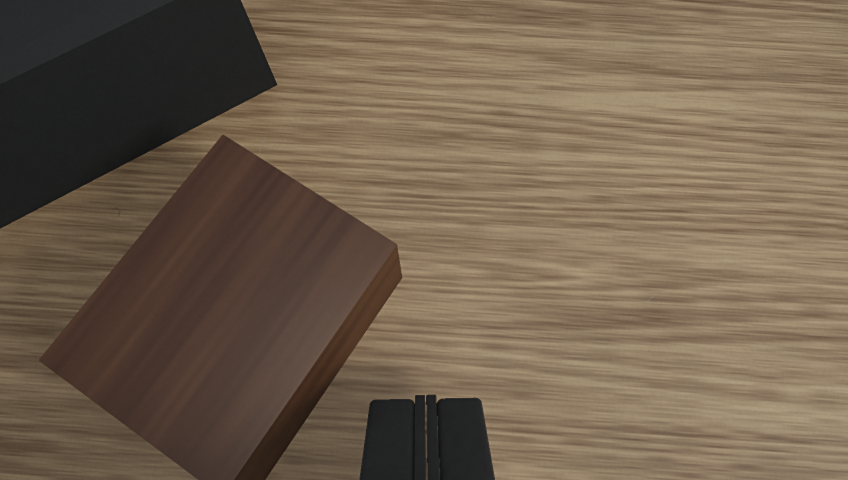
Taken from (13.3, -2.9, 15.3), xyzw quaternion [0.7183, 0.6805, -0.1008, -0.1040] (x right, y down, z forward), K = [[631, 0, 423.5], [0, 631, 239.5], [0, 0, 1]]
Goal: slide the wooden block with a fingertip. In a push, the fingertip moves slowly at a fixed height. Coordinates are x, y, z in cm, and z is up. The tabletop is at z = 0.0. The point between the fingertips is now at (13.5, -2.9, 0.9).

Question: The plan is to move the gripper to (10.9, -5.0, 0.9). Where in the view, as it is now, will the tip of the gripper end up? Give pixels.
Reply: (326, 324)

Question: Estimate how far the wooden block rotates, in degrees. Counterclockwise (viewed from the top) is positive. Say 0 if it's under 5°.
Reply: 20

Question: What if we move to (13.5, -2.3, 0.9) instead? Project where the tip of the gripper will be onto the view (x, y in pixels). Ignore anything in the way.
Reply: (454, 435)
